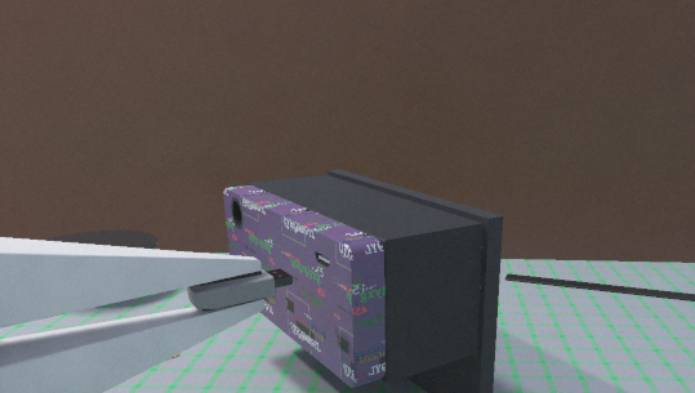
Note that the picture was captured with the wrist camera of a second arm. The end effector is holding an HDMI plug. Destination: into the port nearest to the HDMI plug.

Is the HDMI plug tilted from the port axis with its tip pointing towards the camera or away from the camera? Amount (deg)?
towards, 2°
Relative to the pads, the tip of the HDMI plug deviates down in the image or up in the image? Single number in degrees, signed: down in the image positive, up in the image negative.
-2
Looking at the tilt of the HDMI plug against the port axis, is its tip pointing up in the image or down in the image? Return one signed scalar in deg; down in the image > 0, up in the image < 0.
-1
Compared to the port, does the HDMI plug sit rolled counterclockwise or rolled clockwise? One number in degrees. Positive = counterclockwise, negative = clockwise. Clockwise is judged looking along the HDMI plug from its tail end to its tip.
2
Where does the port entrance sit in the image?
(322, 259)
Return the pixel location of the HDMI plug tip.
(287, 276)
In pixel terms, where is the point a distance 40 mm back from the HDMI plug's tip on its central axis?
(195, 296)
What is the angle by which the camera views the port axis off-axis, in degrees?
65°
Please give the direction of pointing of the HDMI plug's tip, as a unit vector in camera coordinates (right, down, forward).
[0.81, -0.21, 0.54]
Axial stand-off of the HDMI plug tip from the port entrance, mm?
19.2 mm
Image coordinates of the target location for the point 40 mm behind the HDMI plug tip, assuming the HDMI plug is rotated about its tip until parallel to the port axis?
(195, 294)
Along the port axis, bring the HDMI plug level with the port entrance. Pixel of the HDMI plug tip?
(325, 269)
